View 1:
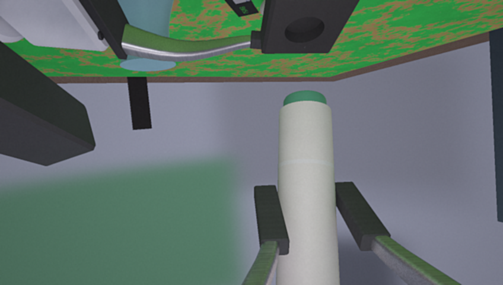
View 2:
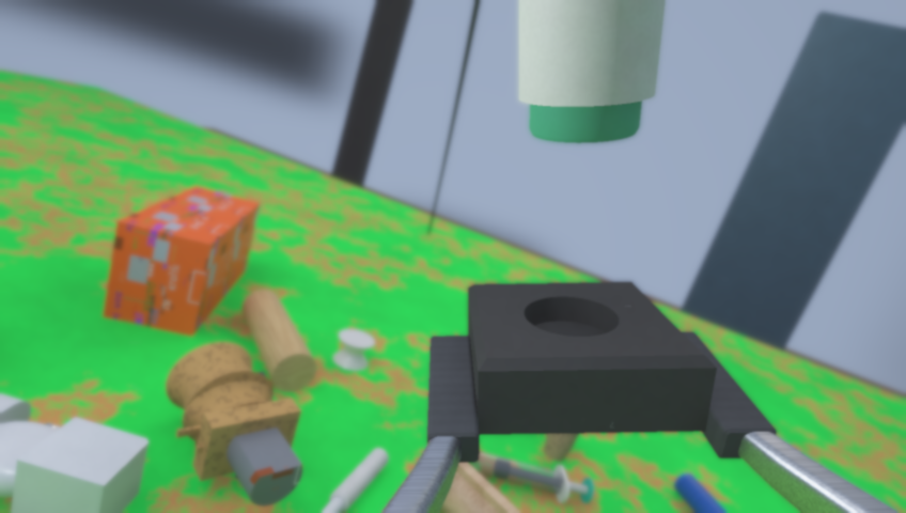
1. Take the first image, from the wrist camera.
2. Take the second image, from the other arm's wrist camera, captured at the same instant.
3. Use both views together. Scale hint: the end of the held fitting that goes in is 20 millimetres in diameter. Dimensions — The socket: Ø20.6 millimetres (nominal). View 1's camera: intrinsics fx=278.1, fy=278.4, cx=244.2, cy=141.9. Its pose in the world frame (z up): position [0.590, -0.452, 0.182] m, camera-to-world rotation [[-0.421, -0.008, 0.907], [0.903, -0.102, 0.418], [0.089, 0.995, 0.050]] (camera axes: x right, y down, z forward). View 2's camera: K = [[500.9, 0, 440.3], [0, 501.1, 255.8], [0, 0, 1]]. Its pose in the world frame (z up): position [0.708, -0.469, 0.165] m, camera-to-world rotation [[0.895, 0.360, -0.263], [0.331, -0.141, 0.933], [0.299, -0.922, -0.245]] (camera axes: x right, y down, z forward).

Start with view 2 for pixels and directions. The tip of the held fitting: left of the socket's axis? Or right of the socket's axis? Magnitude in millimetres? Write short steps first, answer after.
Tip at [582, 132], socket at [570, 314]
Gap along the axis ≈ 40.0 mm
Pushed straight in, it lands at [569, 323]
Its miss has a component of 0.6 px left
Scale that way ≈ 4.74 px/mm
Offset = 0.6 / 4.74 = 0.1 mm
So: left, 0.1 mm

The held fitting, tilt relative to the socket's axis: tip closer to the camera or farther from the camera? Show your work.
If it were straight, the held fitting would be seen about 85° from end-on
It's seen about 79° from end-on
Its tail end leans 85 - 79 = 6° closer to the camera, so its tip points farther from the camera
So: farther

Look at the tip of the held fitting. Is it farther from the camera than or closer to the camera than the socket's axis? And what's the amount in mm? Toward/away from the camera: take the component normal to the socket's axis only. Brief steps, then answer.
View 2: tip at [582, 132], socket at [570, 314]
View 1: tip at [304, 100], socket at [304, 30]
Let g be the gap along the axis, d the offset away from view 2's camera, and s the offset to the right in view 2
s ≈ -0.1 mm
In view 2 it looks 34.4 mm out along the axis: 0.91 g + 0.42 d = 34.4
In view 1 it looks -3.7 mm across the axis (right is positive): 0.83 d - 0.56 s = -3.7
Solving: g = 39.9 mm, d = -4.5 mm
So: closer, 4.5 mm
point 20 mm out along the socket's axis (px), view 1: [308, 64]
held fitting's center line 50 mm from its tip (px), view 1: [306, 207]
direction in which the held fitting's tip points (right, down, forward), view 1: [0.06, -0.95, 0.32]
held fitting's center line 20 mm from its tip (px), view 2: [589, 15]
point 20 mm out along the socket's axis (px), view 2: [576, 228]
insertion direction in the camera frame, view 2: [0.02, 0.95, 0.32]
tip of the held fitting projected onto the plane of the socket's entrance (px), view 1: [296, 29]

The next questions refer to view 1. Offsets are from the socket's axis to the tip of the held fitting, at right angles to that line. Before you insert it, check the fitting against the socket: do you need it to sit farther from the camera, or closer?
Farther

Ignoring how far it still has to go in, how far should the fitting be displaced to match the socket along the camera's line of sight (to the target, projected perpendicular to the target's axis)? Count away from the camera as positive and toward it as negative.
+2.7 mm
